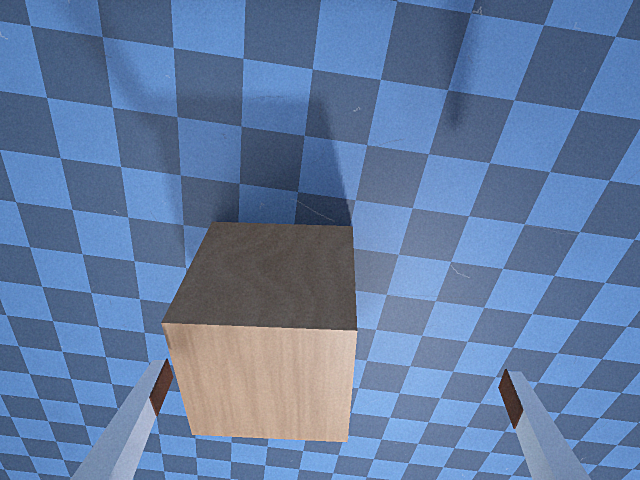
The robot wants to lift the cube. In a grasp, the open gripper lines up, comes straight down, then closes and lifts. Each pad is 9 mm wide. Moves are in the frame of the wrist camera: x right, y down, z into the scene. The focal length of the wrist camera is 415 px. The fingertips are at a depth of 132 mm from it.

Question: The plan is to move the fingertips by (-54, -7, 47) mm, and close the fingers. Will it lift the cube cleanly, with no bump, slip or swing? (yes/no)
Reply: no

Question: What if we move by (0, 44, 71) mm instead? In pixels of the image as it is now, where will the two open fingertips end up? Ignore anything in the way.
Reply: (222, 412) and (437, 419)

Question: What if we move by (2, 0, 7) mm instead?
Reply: (182, 361) and (497, 371)

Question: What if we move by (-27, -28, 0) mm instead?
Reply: (88, 281) and (415, 289)

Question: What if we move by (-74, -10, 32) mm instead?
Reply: (15, 319) and (276, 326)
